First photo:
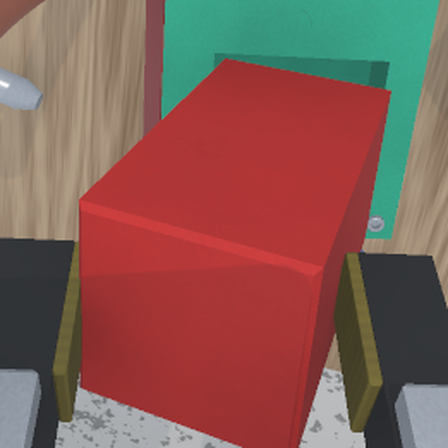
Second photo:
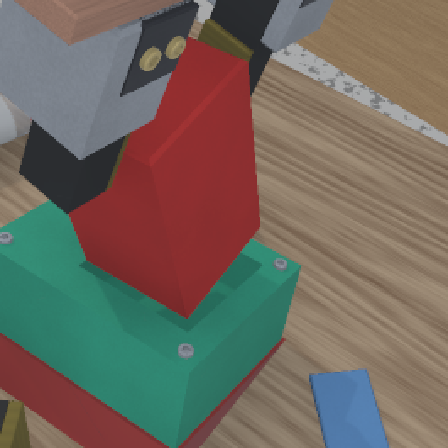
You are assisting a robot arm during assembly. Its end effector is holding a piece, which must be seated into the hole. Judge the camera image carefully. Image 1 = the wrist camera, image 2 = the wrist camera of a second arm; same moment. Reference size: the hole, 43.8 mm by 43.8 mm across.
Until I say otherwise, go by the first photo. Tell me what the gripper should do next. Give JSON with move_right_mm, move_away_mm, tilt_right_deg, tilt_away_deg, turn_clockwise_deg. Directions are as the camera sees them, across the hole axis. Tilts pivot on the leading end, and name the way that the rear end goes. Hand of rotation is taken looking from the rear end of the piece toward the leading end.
{"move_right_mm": -0.3, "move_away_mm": 0.8, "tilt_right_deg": 20, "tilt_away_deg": 9, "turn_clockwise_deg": 0}
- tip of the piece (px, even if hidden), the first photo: [297, 146]
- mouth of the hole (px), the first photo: [293, 134]
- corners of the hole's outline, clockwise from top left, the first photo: [214, 53], [389, 61], [363, 208], [204, 201]
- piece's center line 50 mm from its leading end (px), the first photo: [232, 257]
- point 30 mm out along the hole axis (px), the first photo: [309, 199]
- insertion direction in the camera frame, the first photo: [0.00, -0.42, 0.91]
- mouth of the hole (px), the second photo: [173, 265]
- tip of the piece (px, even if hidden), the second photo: [174, 245]
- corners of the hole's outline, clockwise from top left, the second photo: [78, 265], [161, 208], [263, 264], [187, 332]
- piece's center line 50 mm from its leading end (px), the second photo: [150, 142]
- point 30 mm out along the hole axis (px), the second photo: [185, 191]
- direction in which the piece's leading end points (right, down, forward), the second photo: [0.07, 0.58, 0.81]
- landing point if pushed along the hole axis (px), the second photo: [171, 263]
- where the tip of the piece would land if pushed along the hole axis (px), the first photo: [293, 131]
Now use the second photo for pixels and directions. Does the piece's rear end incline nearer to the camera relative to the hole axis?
yes
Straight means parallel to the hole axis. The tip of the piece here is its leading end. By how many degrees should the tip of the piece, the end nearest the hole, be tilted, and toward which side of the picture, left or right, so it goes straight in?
12° to the left
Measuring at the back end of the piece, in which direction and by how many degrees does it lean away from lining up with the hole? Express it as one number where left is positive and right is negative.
+12°
